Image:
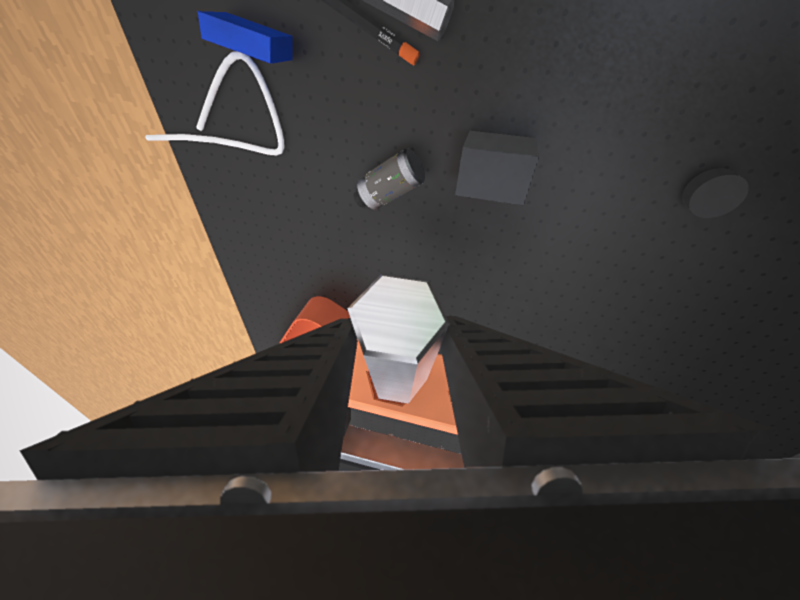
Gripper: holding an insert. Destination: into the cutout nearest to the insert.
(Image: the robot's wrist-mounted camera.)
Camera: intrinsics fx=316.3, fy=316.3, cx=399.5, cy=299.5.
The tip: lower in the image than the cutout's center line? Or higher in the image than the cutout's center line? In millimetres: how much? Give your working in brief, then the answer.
Tip at (397, 375), cutout at (394, 377)
Gap along the axis ≈ 14.0 mm
Pushed straight in, it lands at (397, 381)
Its miss has a component of 3.8 px down in the image
Scale that way ≈ 1.99 px/mm
Offset = 3.8 / 1.99 = 1.9 mm
Answer: lower, 1.9 mm
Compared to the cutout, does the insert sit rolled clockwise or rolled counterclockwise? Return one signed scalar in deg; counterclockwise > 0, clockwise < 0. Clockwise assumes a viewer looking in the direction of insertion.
4
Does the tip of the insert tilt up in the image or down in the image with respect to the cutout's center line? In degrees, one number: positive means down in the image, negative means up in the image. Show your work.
Tip at (397, 375)
50 mm back along its center line: (398, 342)
If it were straight, that would be at (398, 342)
The difference has a component of 0.6 px up in the image
At about 2.96 px/mm, that's 0.6 / 2.96 = 0.2 mm
Its rear end leans asin(0.2 / 50) = 0° that way
Answer: 0
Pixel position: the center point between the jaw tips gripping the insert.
(398, 328)
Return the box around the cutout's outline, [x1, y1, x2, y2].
[368, 352, 419, 404]
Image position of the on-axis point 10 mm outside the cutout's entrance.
(393, 373)
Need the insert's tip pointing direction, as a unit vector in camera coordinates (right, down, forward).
[-0.01, 0.43, 0.90]
